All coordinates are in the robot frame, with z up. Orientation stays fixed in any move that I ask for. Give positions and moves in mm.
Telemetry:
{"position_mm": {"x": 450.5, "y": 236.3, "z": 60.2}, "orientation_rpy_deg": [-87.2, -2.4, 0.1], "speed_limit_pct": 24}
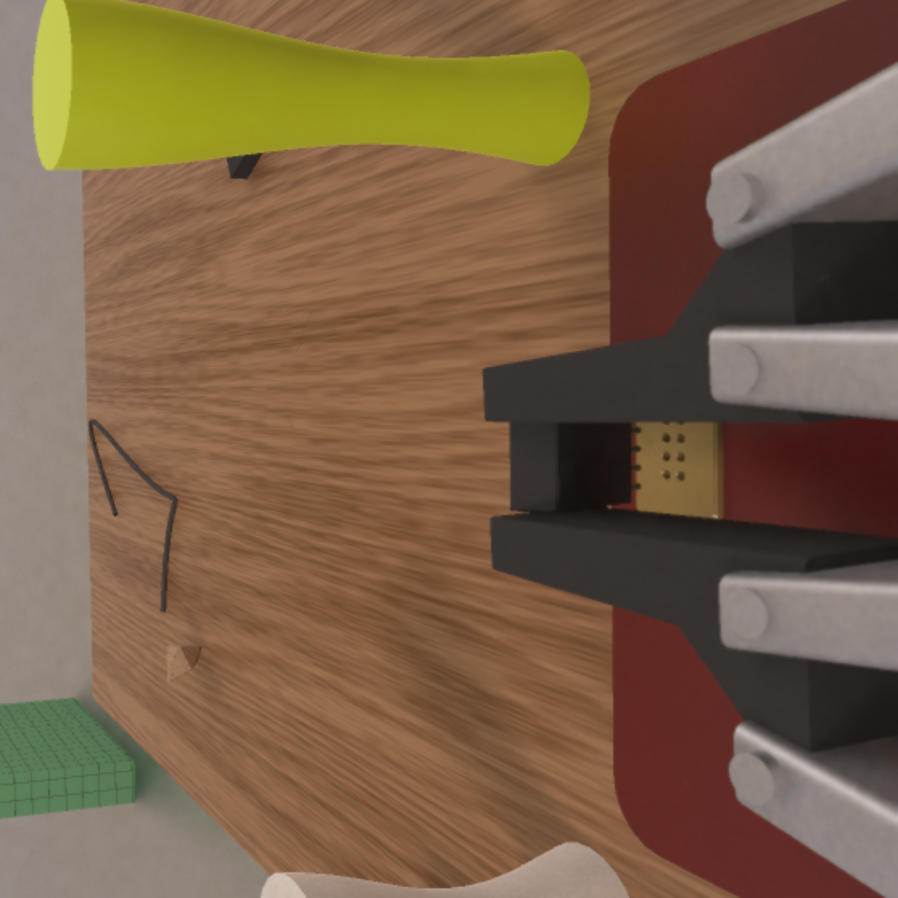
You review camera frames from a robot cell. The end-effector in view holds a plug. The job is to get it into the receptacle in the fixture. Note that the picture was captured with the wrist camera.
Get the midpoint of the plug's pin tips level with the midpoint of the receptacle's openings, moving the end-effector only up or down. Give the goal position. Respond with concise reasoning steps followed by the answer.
Now at {"x": 450.5, "y": 236.3, "z": 60.2}
Move by {"x": 0.0, "y": 0.0, "z": -7.1}
x: 450.5 + 0.0 = 450.5
y: 236.3 + 0.0 = 236.3
z: 60.2 - 7.1 = 53.1
So: {"x": 450.5, "y": 236.3, "z": 53.1}
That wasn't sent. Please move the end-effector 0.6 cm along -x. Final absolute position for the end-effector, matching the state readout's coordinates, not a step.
{"x": 444.5, "y": 236.3, "z": 60.2}
